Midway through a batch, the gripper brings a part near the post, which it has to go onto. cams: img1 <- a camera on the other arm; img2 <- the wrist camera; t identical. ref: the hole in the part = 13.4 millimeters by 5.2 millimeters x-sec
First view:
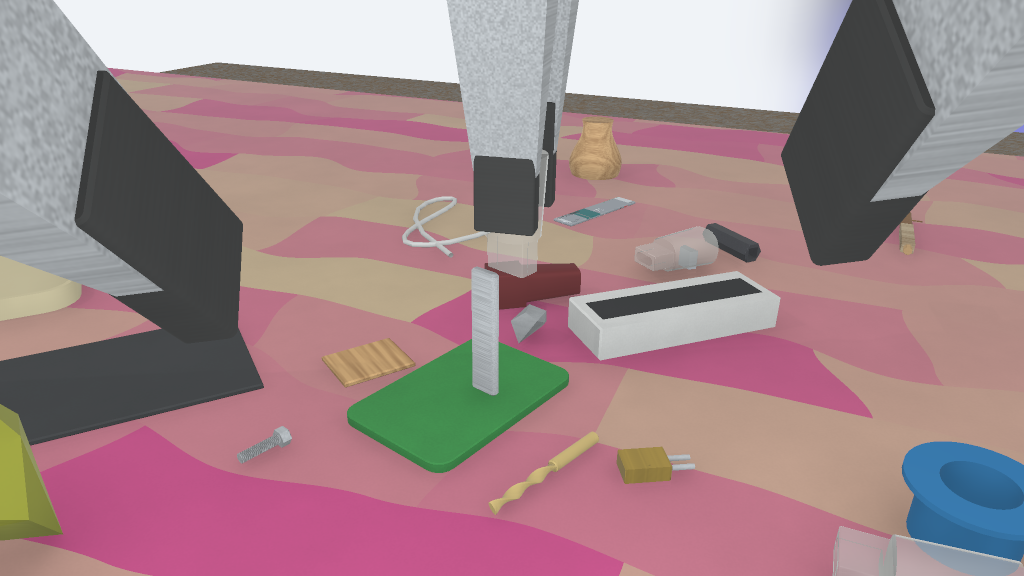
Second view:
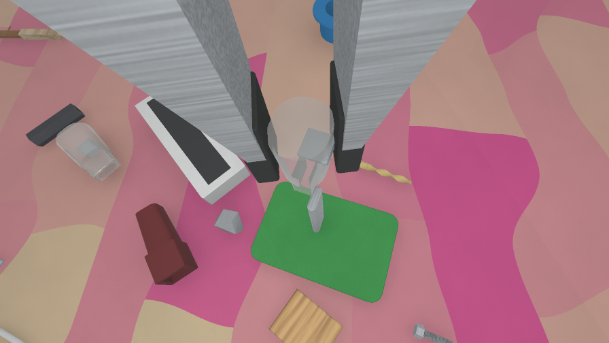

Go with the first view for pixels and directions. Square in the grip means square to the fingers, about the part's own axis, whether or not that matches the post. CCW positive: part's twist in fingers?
-27°

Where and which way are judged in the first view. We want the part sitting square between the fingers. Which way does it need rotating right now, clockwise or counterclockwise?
It needs rotating counterclockwise, by 27°.

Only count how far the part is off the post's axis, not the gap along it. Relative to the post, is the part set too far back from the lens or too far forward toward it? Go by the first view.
Too far forward toward the lens, 1.2 mm.

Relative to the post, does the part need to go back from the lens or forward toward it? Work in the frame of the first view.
Back from the lens, 1.2 mm.

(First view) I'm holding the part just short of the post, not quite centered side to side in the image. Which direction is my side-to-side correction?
Leftward.
